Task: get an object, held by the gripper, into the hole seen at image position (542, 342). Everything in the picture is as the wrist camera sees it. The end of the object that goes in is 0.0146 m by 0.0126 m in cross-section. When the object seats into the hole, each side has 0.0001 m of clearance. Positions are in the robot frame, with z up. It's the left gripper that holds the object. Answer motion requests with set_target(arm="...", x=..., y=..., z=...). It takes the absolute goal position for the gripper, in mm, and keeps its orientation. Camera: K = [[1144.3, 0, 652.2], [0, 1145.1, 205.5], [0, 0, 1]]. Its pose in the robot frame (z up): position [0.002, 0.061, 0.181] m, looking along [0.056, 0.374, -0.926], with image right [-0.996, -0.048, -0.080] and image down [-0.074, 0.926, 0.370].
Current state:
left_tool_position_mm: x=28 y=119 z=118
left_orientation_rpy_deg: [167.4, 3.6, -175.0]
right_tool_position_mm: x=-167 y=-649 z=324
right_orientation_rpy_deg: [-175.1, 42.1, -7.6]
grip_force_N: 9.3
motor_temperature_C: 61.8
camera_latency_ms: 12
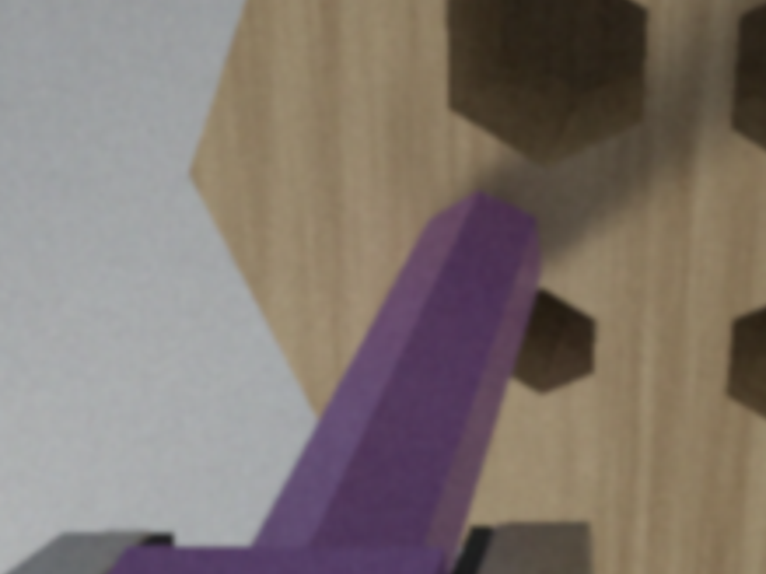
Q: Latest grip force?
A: 9.3 N
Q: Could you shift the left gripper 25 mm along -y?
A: set_target(arm="left", x=28, y=94, z=118)
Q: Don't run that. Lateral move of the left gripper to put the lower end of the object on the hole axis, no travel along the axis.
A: set_target(arm="left", x=21, y=131, z=118)
